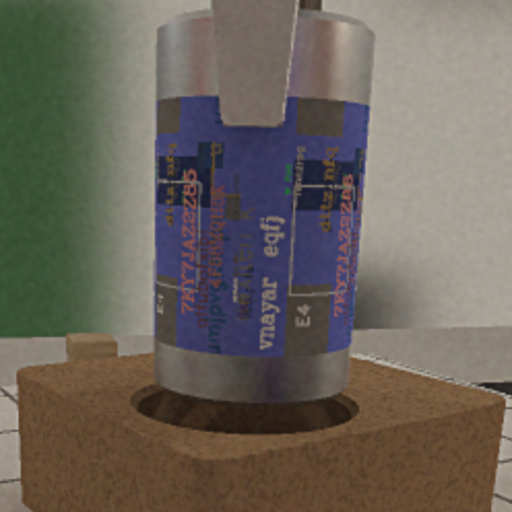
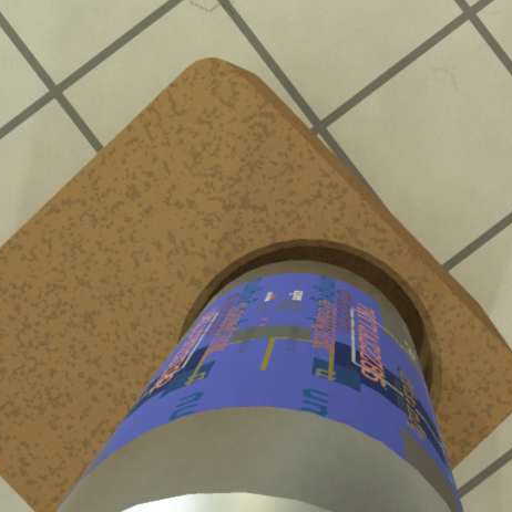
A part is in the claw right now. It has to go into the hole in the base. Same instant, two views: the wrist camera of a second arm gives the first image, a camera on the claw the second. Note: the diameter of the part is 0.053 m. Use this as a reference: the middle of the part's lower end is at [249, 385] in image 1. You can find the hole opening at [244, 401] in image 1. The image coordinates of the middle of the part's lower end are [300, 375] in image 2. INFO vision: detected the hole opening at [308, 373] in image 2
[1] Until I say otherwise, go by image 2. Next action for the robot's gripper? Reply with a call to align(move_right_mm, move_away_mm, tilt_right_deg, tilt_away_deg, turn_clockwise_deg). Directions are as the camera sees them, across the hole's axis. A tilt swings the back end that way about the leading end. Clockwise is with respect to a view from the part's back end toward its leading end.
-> align(1.7, 1.0, 0, 0, 0)
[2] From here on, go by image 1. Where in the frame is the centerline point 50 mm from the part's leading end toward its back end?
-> [258, 196]
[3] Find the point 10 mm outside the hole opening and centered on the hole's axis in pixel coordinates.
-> [245, 365]
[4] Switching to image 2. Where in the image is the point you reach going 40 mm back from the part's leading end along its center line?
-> [282, 478]
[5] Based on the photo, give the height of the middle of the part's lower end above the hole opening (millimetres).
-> 4.3 mm
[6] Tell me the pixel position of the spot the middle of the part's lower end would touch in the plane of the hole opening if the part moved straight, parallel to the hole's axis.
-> [301, 367]
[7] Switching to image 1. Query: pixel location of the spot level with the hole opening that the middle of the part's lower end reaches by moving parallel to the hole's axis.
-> [249, 400]
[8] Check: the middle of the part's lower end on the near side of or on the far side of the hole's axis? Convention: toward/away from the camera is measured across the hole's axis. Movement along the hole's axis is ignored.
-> Far side
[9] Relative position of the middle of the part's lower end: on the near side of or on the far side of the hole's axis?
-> Far side
